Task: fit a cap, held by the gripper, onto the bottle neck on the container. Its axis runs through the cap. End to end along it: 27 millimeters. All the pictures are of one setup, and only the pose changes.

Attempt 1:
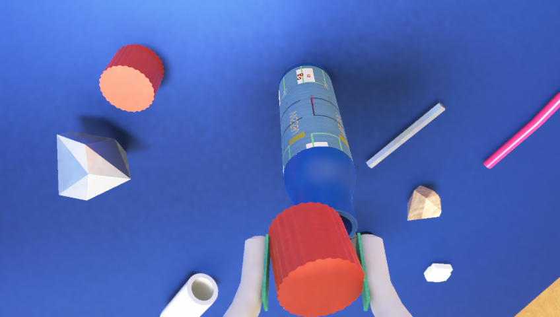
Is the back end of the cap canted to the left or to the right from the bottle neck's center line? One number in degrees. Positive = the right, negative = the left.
8
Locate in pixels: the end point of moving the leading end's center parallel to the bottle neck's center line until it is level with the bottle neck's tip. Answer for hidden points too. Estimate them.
[303, 219]
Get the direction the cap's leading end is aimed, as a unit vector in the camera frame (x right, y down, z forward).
[-0.14, -0.55, 0.83]

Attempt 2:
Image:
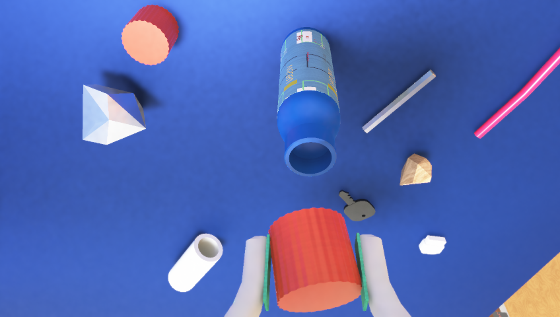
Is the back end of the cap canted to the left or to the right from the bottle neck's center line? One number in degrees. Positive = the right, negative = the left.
9
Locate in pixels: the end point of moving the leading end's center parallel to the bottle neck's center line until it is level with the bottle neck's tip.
[304, 154]
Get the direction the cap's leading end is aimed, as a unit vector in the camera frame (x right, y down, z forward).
[-0.13, -0.78, 0.62]

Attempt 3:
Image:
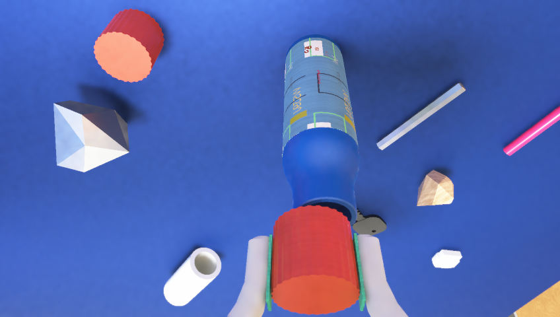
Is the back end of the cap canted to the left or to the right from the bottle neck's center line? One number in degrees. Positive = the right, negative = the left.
1
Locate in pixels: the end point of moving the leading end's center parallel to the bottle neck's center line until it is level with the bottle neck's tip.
[311, 222]
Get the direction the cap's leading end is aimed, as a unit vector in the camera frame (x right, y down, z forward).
[0.02, -0.71, 0.71]

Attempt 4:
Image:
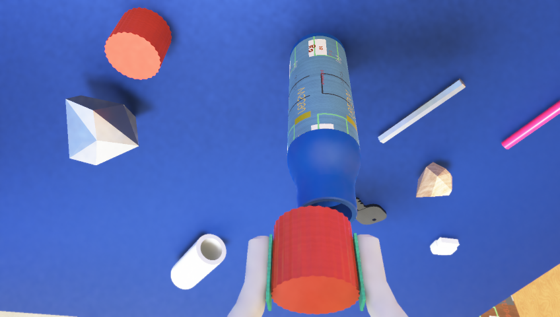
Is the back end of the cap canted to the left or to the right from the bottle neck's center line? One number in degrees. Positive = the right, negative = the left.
1
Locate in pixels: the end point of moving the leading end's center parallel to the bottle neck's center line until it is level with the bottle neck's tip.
[311, 208]
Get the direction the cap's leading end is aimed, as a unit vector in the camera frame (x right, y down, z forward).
[0.03, -0.72, 0.70]

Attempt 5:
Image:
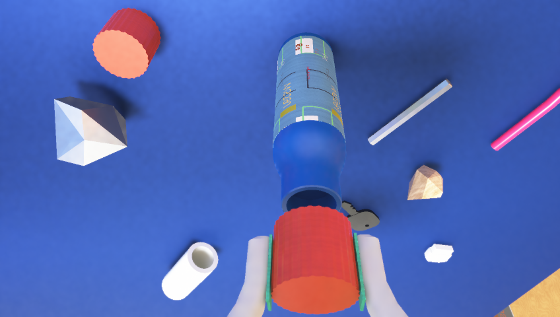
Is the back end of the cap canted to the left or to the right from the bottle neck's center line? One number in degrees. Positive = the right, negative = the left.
0
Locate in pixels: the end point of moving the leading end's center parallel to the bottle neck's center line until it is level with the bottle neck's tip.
[311, 205]
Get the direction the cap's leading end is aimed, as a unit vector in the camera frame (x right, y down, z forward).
[0.03, -0.72, 0.70]

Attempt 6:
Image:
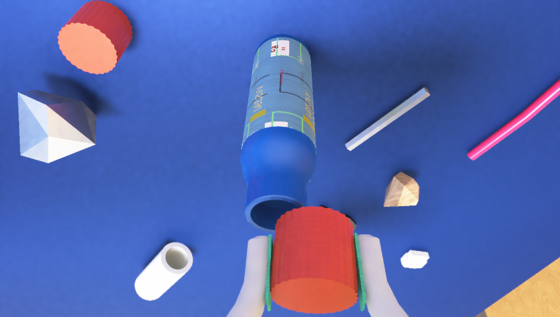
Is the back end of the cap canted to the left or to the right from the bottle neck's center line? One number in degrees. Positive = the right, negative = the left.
-2
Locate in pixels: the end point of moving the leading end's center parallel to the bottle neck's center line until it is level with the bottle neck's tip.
[313, 218]
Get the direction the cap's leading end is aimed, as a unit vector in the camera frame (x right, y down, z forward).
[0.07, -0.74, 0.67]

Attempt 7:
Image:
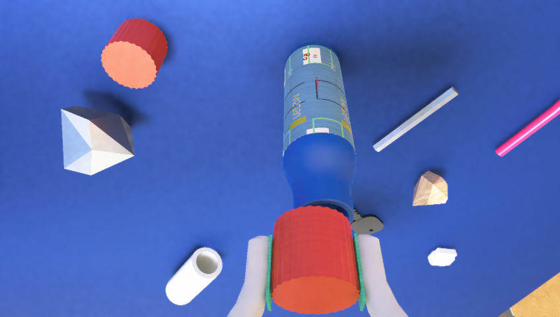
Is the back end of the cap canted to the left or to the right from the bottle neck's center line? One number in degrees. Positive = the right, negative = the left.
0
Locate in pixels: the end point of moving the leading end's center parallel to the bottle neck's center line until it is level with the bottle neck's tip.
[311, 212]
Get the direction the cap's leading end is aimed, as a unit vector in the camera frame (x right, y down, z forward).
[0.02, -0.72, 0.69]

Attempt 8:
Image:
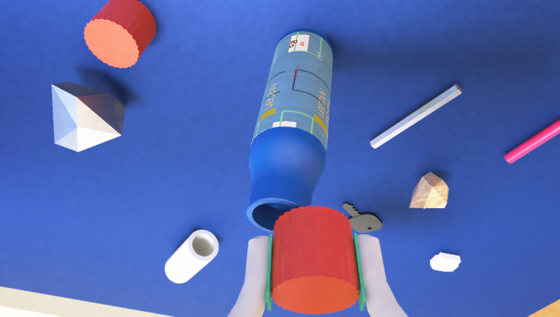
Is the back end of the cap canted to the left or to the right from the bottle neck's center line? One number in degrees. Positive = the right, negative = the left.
6
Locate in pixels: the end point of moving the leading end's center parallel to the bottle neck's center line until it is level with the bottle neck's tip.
[312, 225]
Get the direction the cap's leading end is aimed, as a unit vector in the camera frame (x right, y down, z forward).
[0.03, -0.72, 0.70]
